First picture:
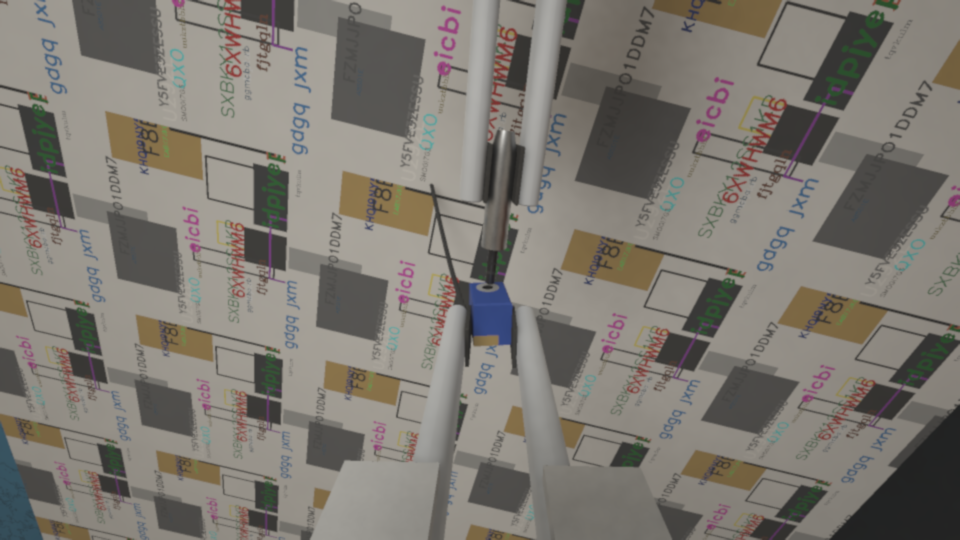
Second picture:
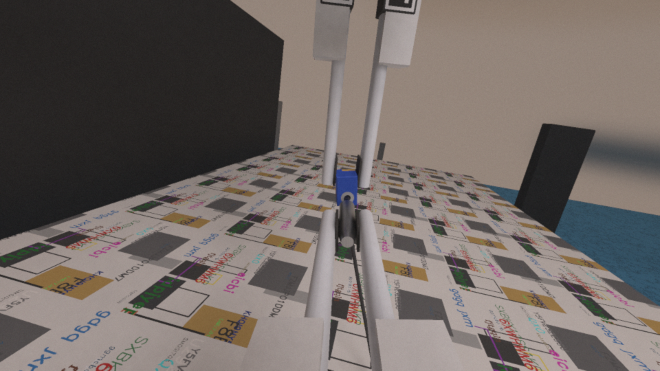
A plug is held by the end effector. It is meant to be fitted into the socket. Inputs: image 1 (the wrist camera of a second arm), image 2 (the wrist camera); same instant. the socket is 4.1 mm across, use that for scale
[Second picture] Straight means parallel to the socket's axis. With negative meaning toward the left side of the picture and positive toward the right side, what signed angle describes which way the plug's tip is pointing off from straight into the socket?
+5°
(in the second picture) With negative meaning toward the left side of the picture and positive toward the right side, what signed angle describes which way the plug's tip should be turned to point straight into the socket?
-5°
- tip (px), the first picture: (489, 283)
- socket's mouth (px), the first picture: (487, 287)
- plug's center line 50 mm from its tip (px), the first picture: (504, 139)
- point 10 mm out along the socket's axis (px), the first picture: (487, 261)
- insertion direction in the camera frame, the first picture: [0.00, 0.94, 0.35]
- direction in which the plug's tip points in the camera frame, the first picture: [-0.09, 0.94, 0.34]
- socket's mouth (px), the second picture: (347, 198)
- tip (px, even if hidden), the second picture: (346, 197)
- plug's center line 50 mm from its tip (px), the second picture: (347, 239)
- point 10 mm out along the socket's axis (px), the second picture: (349, 204)
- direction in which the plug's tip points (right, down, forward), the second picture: [0.05, -0.34, 0.94]
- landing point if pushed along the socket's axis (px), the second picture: (346, 196)
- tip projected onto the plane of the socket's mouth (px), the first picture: (489, 288)
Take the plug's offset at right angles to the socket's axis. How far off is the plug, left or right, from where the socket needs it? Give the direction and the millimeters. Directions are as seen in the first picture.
1 mm right
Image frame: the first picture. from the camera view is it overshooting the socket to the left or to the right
to the right
